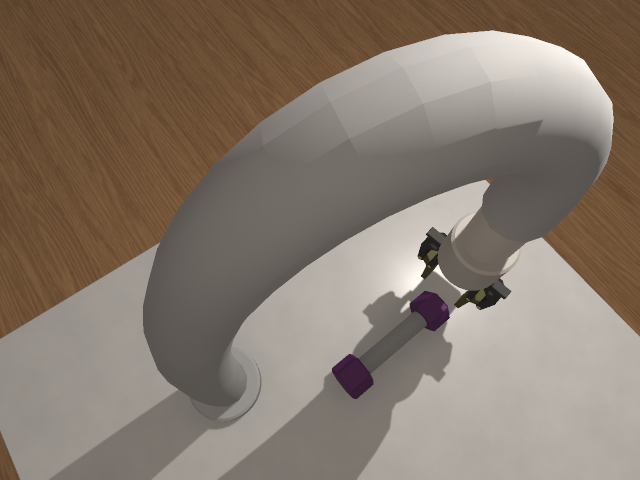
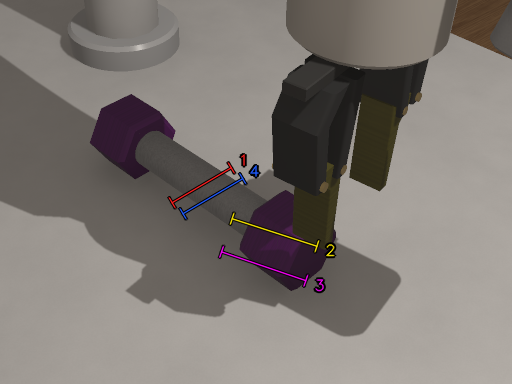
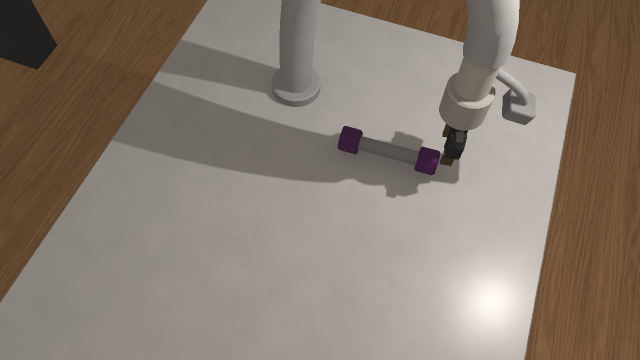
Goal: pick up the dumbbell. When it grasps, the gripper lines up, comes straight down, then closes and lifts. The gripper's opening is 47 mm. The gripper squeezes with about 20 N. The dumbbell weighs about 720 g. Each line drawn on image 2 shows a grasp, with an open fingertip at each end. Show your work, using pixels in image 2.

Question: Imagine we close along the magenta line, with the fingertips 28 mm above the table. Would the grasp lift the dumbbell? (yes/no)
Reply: Open fingertips: (221, 251) and (305, 280)
Way in: clear.
The fingers overlap it by 6 mm from their tips.
They meet a corner or a slope.
That's too steep for friction to hold.
Answer: no
